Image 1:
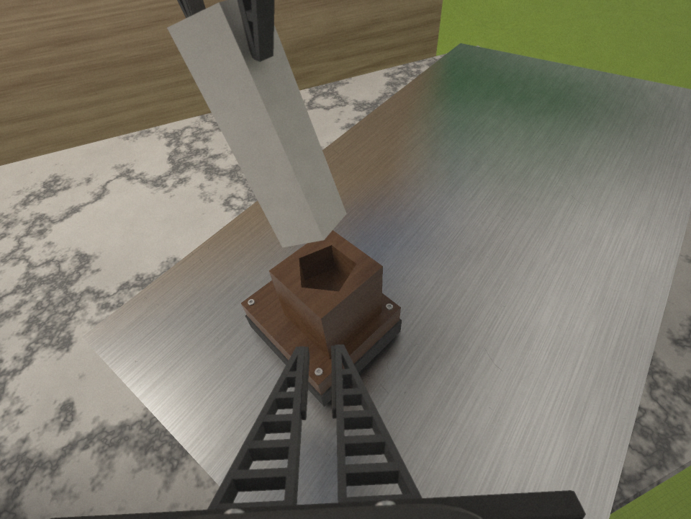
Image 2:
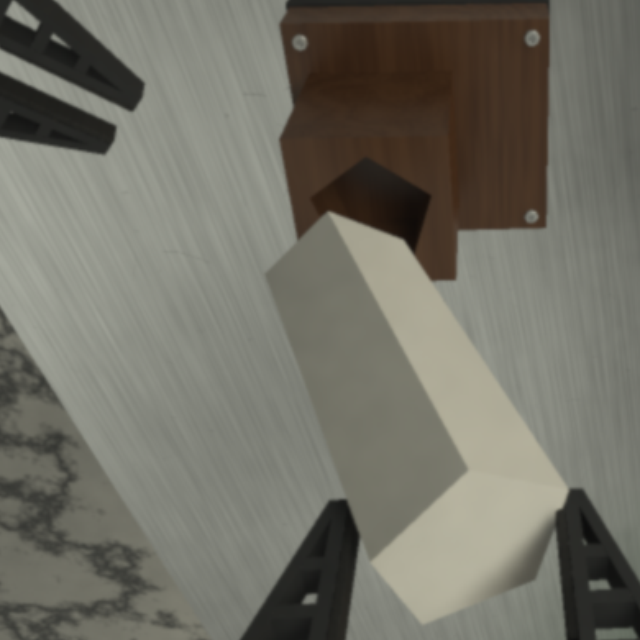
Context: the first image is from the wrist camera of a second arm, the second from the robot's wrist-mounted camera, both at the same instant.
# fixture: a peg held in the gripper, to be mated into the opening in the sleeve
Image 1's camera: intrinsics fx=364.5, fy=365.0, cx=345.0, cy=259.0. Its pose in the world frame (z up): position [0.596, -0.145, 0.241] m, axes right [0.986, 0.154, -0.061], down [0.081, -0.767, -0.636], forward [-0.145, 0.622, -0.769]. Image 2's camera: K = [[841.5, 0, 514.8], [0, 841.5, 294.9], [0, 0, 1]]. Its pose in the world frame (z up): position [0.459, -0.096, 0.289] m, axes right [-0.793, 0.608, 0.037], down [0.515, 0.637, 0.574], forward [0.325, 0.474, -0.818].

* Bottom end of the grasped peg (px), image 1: (311, 226)
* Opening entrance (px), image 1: (325, 268)
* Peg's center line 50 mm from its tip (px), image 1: (263, 120)
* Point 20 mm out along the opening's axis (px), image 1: (321, 244)
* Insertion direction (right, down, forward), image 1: [0.06, 0.64, 0.77]
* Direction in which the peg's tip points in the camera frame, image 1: [0.33, 0.78, 0.54]
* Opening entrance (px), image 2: (372, 214)
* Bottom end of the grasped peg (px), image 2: (339, 275)
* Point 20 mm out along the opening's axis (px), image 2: (365, 252)
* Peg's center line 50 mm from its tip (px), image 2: (403, 404)
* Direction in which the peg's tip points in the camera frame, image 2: [-0.41, -0.51, 0.76]
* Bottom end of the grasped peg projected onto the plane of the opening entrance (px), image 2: (358, 194)
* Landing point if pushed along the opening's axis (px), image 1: (321, 278)
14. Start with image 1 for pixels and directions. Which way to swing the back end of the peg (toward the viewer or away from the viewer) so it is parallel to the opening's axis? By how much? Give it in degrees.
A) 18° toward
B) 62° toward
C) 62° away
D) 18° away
A
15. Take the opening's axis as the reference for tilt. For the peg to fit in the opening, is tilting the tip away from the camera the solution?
Yes
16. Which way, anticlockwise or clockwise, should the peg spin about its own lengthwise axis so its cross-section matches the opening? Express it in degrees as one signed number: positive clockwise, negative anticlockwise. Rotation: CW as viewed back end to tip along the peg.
1
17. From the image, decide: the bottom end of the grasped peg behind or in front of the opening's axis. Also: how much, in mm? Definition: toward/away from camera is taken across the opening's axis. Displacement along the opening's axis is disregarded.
In front, 6 mm
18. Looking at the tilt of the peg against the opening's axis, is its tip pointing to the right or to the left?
Right
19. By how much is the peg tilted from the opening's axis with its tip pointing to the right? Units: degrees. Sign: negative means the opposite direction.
13
